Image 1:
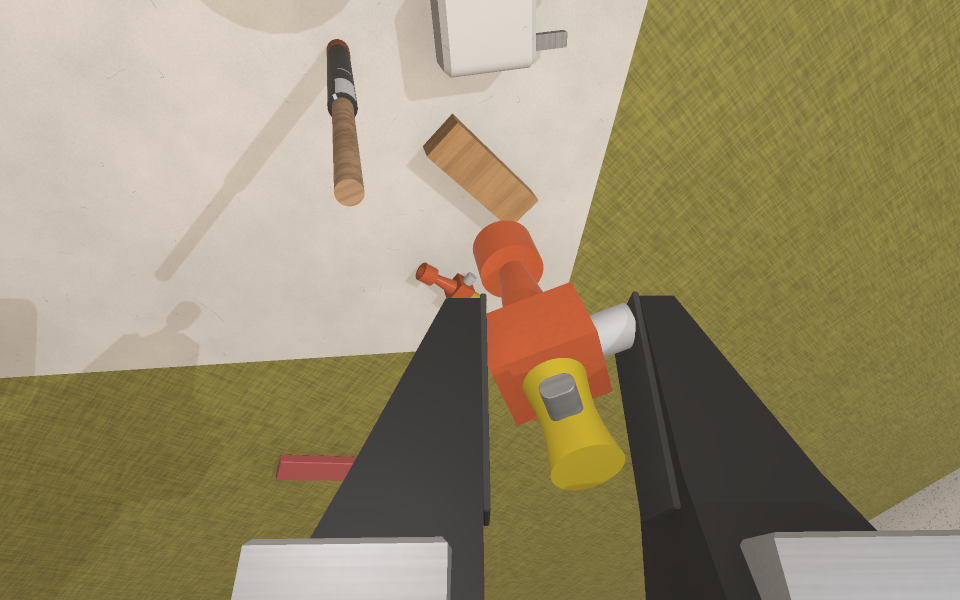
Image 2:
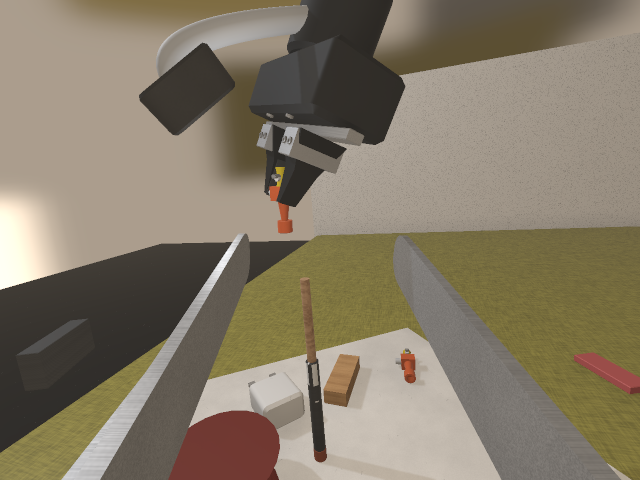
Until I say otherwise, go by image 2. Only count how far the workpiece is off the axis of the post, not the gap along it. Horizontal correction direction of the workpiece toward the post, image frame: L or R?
R

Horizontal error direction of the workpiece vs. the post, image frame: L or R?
L

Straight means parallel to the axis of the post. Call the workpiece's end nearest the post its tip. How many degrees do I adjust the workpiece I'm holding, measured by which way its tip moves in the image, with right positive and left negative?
2.2°

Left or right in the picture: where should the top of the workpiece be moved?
Left

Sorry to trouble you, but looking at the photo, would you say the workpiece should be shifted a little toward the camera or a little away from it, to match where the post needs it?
toward

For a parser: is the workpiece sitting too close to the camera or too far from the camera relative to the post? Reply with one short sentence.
It is too far from the camera.

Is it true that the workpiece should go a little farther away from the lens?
No

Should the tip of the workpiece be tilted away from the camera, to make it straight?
No

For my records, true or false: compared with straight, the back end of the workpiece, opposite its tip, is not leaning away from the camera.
True

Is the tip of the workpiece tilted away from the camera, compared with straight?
Yes
